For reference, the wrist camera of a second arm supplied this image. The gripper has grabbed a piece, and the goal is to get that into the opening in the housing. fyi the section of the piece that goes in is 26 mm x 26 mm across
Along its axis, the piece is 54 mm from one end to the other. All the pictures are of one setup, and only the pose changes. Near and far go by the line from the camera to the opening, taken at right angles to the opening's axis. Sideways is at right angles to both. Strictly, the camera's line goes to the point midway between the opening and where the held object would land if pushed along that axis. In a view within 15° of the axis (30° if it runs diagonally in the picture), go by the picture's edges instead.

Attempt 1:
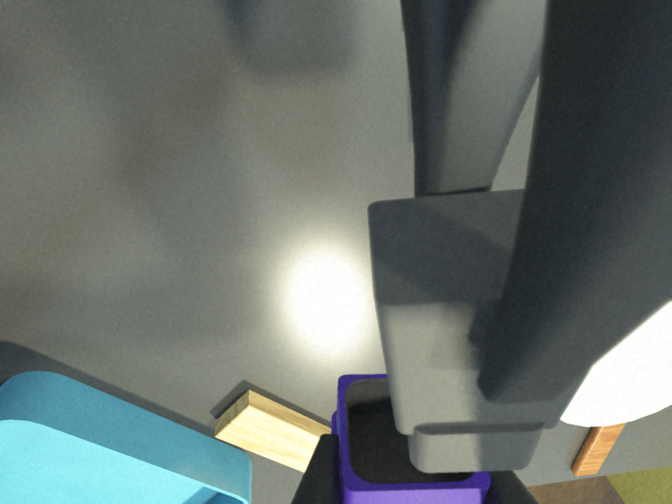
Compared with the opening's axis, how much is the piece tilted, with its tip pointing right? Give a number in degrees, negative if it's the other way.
4

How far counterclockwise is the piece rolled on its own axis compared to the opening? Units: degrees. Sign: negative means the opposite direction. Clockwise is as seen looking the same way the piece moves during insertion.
-4

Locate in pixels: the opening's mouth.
[406, 424]

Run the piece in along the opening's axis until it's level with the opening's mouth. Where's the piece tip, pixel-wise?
[452, 443]

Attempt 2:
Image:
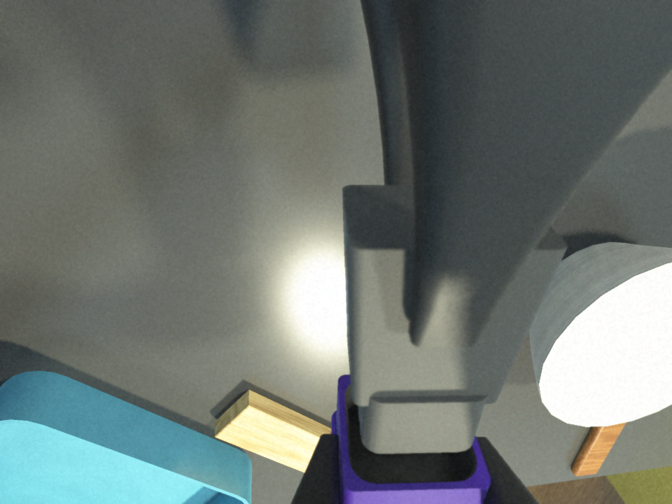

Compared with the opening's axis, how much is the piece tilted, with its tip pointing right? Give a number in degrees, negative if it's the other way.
0

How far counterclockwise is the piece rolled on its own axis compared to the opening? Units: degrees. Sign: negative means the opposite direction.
0

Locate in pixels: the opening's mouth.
[406, 424]

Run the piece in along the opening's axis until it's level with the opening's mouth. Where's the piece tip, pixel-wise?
[406, 424]

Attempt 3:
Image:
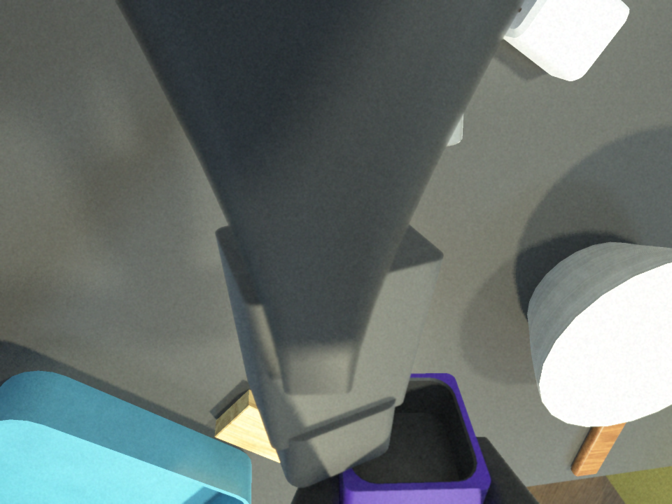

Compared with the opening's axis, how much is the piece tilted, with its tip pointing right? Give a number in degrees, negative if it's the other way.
0

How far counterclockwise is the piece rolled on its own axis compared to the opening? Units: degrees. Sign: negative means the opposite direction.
22

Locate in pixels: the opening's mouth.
[406, 424]

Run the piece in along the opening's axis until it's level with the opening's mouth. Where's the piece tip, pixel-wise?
[323, 431]
